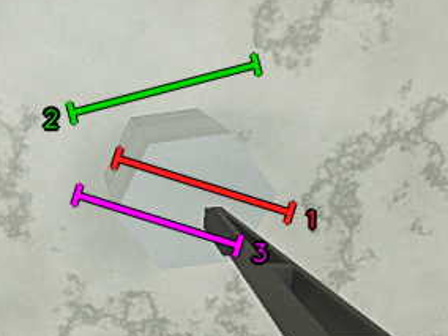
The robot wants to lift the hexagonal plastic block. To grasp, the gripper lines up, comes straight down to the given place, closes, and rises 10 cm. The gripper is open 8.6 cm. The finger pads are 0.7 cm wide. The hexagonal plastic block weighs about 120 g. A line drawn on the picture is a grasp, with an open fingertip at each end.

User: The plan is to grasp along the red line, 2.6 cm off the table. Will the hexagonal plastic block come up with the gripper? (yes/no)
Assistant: yes
